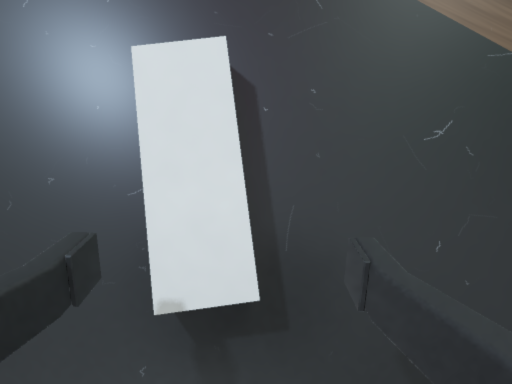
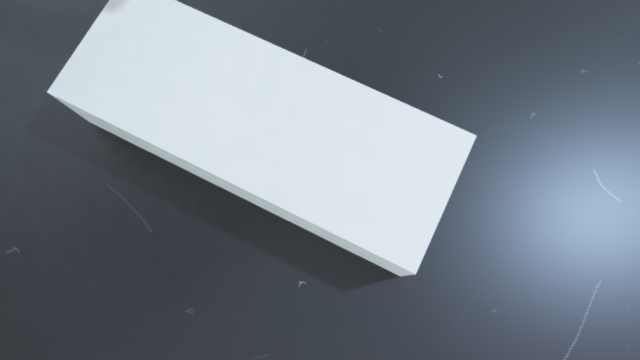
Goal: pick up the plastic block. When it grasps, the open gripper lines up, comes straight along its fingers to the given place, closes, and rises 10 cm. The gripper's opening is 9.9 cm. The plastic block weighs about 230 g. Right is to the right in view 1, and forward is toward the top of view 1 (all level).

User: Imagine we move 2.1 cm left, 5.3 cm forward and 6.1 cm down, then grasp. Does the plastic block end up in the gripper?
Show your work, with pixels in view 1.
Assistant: Open fingertips: (113, 161) and (279, 165)
Their height above the table: 1.4 cm
Way in: clear.
The fingers overlap it by 2.5 cm from their tips.
Width at the pads: 5.8 cm
Once gripped, the pads press on it about 10° from head-on.
Weight: about 230 g
Center of mass: (196, 172)
The pads can hold that.
Answer: Yes.
